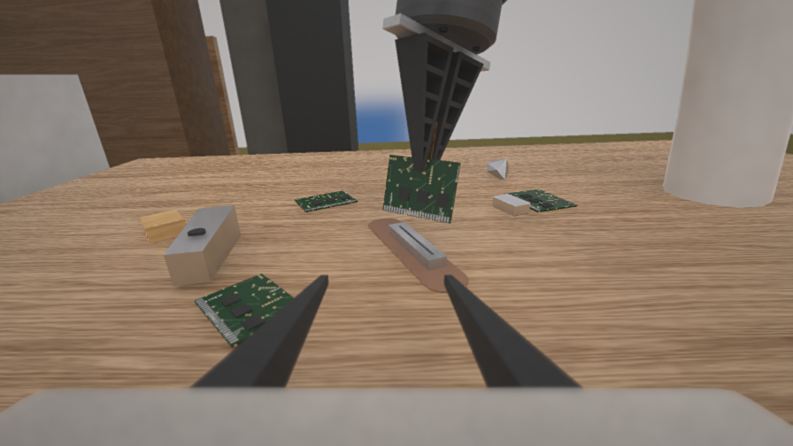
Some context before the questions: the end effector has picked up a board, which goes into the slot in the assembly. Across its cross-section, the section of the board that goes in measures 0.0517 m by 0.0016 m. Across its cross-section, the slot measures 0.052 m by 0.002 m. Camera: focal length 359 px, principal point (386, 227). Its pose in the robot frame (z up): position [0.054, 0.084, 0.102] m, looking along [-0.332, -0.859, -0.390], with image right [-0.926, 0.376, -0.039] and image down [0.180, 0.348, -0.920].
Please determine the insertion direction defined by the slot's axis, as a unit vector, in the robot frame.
[0.00, 0.00, -1.00]

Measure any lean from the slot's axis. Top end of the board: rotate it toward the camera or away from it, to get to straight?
Toward

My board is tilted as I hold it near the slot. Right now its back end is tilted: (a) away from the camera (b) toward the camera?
a

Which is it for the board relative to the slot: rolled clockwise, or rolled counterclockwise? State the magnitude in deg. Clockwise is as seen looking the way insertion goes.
counterclockwise, 38°

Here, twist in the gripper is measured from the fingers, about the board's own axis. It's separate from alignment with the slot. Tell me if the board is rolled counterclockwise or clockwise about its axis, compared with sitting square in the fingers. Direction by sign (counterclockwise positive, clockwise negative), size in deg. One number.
+19

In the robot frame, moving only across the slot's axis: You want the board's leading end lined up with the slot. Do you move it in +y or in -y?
+y

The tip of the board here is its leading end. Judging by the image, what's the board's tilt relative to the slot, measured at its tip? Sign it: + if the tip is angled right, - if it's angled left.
-9°

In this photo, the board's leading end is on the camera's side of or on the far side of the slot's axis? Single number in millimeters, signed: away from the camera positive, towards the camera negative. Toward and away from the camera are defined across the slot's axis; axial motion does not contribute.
+9

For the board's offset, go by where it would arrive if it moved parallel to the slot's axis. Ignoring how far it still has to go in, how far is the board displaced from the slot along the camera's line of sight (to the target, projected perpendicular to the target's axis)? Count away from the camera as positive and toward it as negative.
+9 mm

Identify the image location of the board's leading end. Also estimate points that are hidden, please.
(415, 216)

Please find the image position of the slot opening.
(414, 238)

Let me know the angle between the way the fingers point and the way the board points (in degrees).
0°

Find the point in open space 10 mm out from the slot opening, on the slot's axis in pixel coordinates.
(414, 225)

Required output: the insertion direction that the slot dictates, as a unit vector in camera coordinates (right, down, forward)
[0.04, 0.92, 0.39]

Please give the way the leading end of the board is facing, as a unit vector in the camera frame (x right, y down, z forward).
[-0.13, 0.98, 0.16]

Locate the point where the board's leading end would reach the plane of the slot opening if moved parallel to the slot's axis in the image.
(415, 233)

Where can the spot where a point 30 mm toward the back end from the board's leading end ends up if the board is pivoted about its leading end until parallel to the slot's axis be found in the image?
(414, 174)
